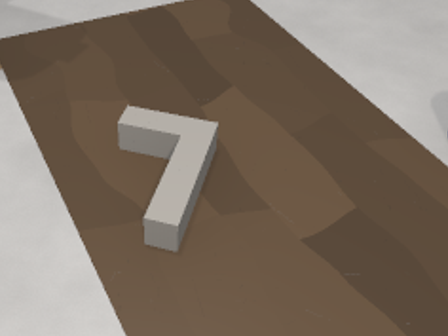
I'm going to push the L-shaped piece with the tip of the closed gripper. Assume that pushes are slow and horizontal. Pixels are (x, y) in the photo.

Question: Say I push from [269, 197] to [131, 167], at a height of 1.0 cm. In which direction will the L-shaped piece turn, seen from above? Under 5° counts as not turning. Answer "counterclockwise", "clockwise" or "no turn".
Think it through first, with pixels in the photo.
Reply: In the photo, it goes mostly left.
The center of mass is at [173, 164].
The push's line passes below the center of mass.
Pushing left, below the center of mass, turns it clockwise.
Answer: clockwise
